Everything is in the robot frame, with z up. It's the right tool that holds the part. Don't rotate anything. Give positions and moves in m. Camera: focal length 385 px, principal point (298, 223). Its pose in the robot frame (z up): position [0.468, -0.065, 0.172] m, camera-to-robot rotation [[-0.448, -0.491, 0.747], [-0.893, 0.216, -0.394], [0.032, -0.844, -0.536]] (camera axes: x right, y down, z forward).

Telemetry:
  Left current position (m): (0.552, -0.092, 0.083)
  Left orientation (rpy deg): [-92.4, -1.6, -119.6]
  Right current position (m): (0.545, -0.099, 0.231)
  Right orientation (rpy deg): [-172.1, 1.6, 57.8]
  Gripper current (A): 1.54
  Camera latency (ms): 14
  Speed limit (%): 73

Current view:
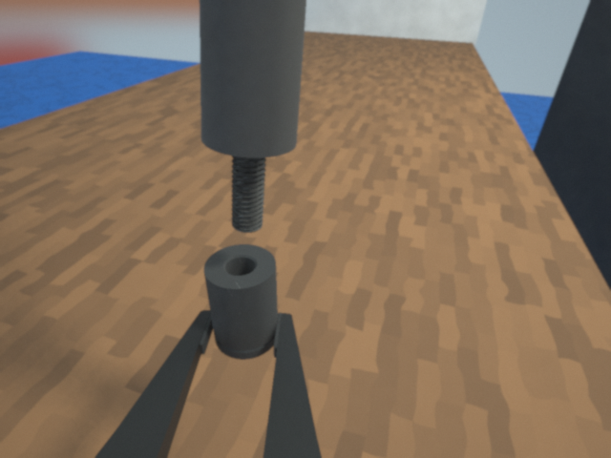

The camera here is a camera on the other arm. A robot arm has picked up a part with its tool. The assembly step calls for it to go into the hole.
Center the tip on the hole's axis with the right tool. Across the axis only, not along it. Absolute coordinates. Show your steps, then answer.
Now at (0.545, -0.099, 0.231)
Move by (0.003, 0.002, 0.000)
x: 0.545 + 0.003 = 0.548
y: -0.099 + 0.002 = -0.097
z: 0.231 + 0.000 = 0.231
So: (0.548, -0.097, 0.231)
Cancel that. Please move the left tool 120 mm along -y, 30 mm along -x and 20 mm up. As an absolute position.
(0.522, -0.212, 0.103)
